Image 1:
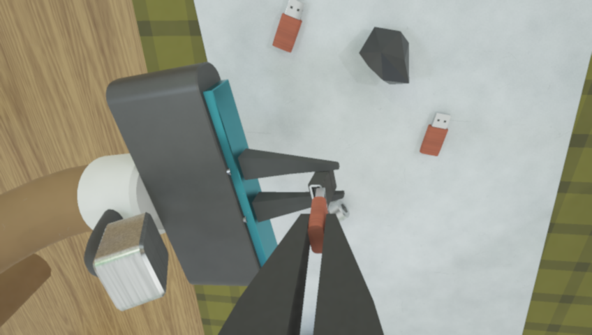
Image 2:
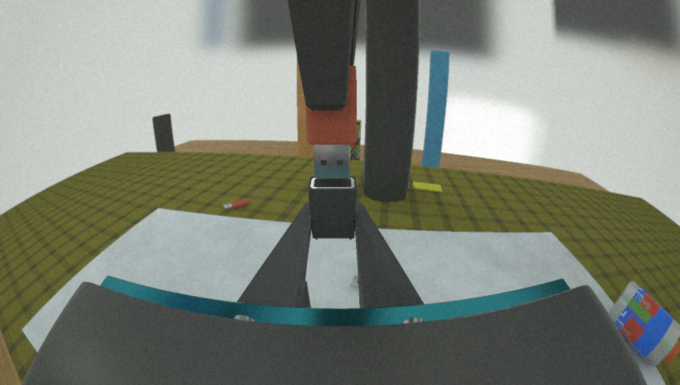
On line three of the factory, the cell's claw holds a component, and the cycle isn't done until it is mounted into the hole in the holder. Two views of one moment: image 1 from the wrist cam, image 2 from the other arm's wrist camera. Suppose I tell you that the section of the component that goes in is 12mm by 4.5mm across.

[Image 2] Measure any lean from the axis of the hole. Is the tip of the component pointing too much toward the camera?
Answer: Yes

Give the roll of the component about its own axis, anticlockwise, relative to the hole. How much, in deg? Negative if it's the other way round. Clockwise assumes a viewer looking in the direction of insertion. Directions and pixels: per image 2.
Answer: -3

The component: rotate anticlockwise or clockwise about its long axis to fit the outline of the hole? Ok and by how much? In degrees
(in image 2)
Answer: 3 deg anticlockwise

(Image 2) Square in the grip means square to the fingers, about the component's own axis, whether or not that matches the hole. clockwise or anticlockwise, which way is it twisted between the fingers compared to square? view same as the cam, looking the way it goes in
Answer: anticlockwise

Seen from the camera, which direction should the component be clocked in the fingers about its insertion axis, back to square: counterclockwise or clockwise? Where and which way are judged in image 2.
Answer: clockwise

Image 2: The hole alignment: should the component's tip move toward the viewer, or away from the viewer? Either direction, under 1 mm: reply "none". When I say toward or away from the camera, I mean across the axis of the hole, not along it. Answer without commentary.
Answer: toward

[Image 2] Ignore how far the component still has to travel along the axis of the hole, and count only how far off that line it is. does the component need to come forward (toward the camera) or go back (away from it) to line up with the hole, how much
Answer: forward, 2.7 mm

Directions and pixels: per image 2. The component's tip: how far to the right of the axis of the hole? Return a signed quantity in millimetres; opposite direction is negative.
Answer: 0.0

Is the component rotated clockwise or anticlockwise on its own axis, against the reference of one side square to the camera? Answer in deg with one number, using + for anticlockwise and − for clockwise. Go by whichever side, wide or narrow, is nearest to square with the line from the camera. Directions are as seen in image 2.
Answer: -5
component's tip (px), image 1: [322, 197]
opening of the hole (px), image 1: [317, 196]
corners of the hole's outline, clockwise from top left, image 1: [311, 186], [320, 186], [324, 206], [315, 206]
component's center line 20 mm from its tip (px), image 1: [319, 218]
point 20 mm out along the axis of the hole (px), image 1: [307, 218]
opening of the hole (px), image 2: [332, 182]
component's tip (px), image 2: [332, 176]
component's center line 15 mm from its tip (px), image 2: [331, 133]
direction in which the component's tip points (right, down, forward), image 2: [0.01, 0.92, 0.38]
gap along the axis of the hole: 0.9 mm
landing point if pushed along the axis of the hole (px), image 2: [332, 178]
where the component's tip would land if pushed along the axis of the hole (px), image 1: [322, 196]
